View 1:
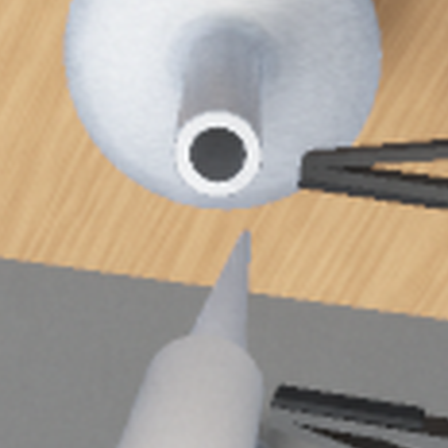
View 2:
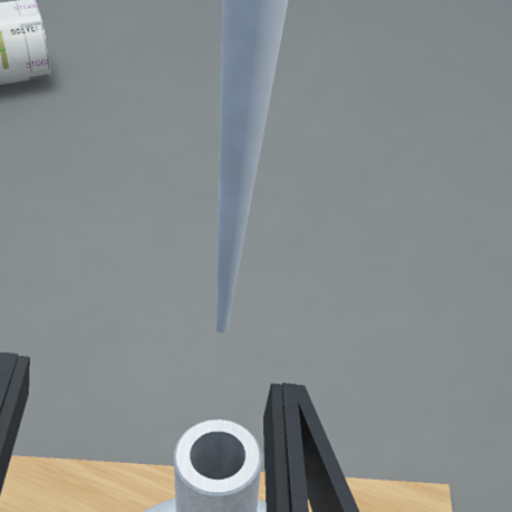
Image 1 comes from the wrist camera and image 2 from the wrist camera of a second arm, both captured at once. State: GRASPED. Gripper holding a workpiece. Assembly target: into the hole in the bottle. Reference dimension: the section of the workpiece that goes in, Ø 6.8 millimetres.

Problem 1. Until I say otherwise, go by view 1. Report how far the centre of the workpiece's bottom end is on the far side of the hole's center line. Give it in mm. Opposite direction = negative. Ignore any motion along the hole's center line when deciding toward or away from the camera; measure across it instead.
0
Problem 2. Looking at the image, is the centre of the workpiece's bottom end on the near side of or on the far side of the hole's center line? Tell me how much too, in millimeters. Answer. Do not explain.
0 mm
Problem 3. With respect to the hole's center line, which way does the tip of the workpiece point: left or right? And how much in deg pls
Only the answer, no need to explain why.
right, 4.4 degrees
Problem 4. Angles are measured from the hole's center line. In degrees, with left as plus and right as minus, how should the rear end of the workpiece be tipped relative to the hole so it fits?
-4.4°
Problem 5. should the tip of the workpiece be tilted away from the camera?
no
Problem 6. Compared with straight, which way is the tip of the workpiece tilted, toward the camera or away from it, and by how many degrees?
Away from the camera, 3.4°
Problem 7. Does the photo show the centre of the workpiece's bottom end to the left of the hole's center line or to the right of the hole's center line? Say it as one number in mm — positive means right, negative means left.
+4
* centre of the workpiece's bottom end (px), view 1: [246, 235]
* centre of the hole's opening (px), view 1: [217, 154]
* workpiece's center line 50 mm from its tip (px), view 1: [205, 384]
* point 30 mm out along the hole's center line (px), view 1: [213, 223]
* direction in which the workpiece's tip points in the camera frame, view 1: [0.03, -0.35, 0.94]
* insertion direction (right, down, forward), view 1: [-0.04, -0.41, 0.91]
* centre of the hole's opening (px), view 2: [217, 454]
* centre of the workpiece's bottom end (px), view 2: [221, 328]
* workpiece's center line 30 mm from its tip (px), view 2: [244, 108]
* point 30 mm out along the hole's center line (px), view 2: [220, 321]
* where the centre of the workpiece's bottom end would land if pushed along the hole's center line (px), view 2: [217, 479]
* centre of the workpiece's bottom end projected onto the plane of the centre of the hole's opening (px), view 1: [246, 156]
